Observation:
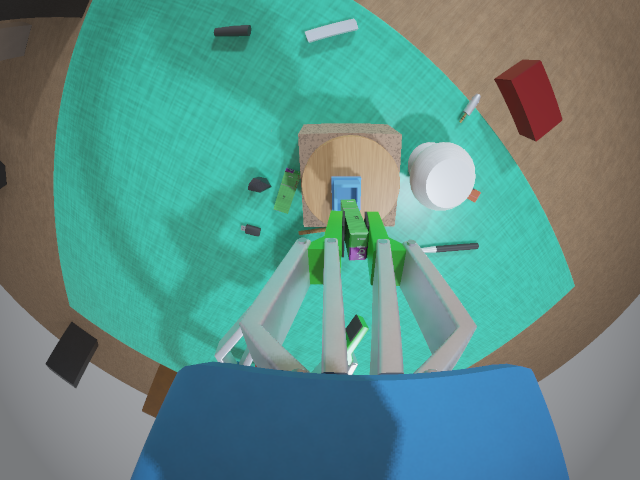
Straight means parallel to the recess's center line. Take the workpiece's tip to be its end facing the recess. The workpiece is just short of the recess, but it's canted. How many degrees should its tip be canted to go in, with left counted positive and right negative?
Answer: -3.4°
